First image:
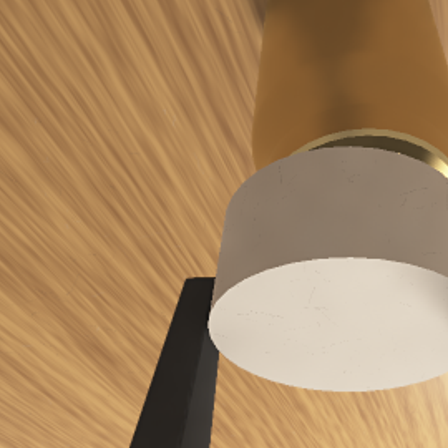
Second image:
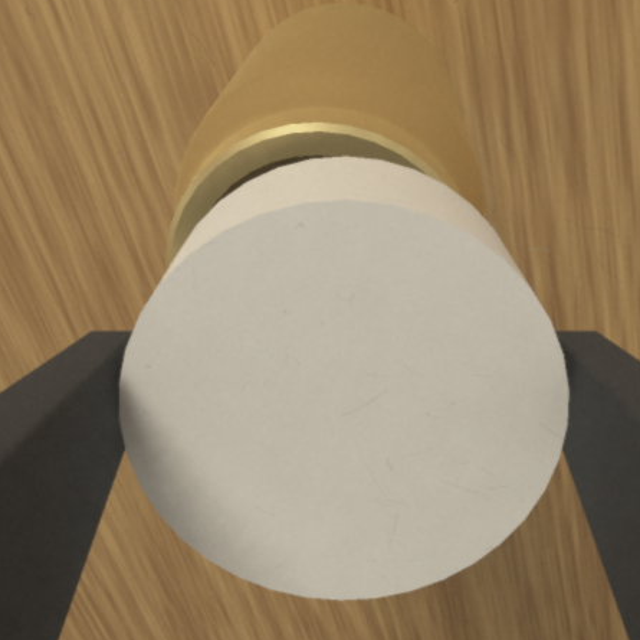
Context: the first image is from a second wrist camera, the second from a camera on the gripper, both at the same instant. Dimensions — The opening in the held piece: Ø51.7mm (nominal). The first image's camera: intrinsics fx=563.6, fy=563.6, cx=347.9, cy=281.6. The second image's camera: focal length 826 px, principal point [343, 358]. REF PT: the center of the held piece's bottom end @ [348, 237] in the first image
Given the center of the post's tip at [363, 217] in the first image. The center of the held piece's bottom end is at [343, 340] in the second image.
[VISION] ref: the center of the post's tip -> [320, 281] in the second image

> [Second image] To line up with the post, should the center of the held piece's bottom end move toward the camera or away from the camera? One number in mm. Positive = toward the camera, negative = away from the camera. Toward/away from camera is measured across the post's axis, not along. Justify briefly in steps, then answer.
The second image: leading end at [343, 340], post at [320, 281]
The first image: leading end at [348, 237], post at [363, 217]
Let g be the gap along the axis, d the offset away from the second image's camera, and s the offset to the right in the second image
s ≈ 4.8 mm
In the second image it looks 8.4 mm out along the axis: 0.43 g + 0.9 d - 0.04 s = 8.4
In the first image it looks 4.1 mm out along the axis: 0.69 g - 0.71 d - 0.14 s = 4.1
Solving: g = 11.2 mm, d = 4.2 mm
=> 4.2
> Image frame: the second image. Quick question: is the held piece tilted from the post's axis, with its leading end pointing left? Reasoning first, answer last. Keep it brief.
Leading end at [343, 340]
20 mm back along its center line: [343, 400]
If it were straight, that would be at [337, 414]
The difference has a component of 4.2 px right
At about 7.53 px/mm, that's 4.2 / 7.53 = 0.6 mm
Its rear end leans asin(0.6 / 20) = 2° that way, so its leading end points left
=> yes
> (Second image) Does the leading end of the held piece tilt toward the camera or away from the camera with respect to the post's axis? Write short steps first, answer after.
If it were straight, the held piece would be seen about 29° from end-on
It's seen about 23° from end-on
Its rear end leans 29 - 23 = 6° toward the camera, so its leading end points away from the camera
=> away
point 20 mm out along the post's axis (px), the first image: [369, 279]
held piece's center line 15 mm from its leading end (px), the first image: [348, 292]
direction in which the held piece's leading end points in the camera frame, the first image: [0.00, -0.83, 0.55]
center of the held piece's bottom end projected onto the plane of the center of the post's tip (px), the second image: [346, 307]
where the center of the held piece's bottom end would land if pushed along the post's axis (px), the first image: [346, 204]
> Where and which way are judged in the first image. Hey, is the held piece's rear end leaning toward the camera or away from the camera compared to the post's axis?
away
